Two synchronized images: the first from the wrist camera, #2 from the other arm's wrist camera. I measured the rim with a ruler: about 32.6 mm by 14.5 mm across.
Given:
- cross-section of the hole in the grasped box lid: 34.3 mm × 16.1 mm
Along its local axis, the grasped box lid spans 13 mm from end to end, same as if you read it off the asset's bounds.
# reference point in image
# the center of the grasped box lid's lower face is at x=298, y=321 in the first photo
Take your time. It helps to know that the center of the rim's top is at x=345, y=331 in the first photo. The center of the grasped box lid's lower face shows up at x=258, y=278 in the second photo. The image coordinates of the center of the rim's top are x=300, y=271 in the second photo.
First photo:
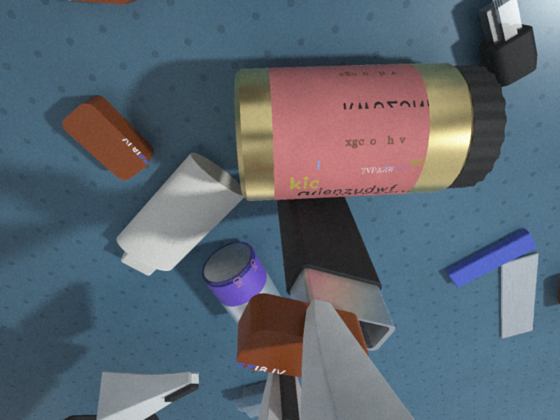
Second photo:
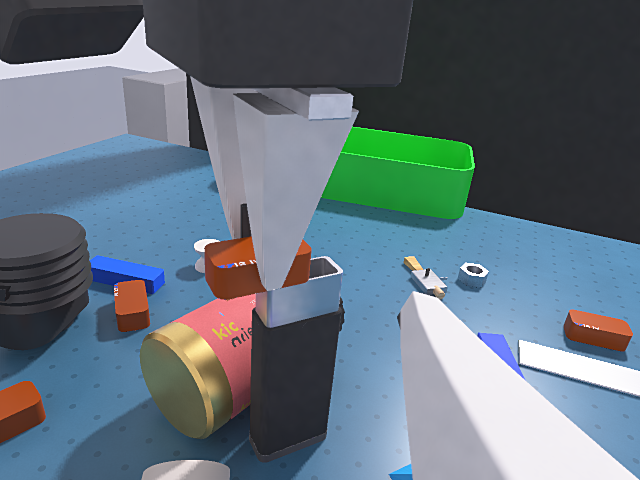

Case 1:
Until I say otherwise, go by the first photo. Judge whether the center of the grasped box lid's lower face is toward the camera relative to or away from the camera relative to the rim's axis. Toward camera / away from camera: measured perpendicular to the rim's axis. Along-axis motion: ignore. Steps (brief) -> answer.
The first photo: leading end at x=298, y=321, rim at x=345, y=331
The second photo: leading end at x=258, y=278, rim at x=300, y=271
Let g be the gap along the axis, d the offset away from the first photo's camera, and s the offset to the right in the first photo
s ≈ -14.5 mm
In the first photo it looks -6.0 mm out along the axis: 0.82 g + 0.57 d + 0.04 s = -6.0
In the second photo it looks -15.7 mm across the axis (right is positive): 0.88 d + 0.48 s = -15.7
Solving: g = 0.3 mm, d = -9.9 mm
Answer: toward
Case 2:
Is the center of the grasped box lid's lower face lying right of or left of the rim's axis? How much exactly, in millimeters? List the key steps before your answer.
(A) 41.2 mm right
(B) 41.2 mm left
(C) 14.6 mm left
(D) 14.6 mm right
Leading end at x=298, y=321, rim at x=345, y=331
Gap along the axis ≈ 0.2 mm
Pushed straight on, it lands at x=298, y=320
Its miss has a component of 44.1 px left
Scale that way ≈ 3.03 px/mm
Offset = 44.1 / 3.03 = 14.6 mm
Answer: C
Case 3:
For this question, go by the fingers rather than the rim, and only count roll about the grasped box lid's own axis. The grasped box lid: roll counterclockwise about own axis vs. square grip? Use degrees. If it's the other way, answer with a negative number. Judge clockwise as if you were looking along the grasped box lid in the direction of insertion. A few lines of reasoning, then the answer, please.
Across its leading end, its midline runs from x=244, y=309 to x=348, y=331
Square in the fingers, that would run from x=244, y=309 to x=348, y=331
So it's rolled about 0°
Answer: 0
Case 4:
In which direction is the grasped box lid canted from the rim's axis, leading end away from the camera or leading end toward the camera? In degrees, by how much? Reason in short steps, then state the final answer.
If it were straight, the grasped box lid would be seen about 53° from end-on
It's seen about 53° from end-on
Its tail end leans 53 - 53 = 0°
Answer: 0 degrees
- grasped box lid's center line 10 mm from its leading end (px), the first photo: x=302, y=349
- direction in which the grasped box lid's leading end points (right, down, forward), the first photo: [-0.07, -0.57, 0.82]
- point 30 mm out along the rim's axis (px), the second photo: x=305, y=200
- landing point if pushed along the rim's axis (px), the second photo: x=258, y=279
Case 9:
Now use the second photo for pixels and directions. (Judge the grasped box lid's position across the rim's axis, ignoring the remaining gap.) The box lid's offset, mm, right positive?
-16.0 mm
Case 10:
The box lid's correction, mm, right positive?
16.0 mm
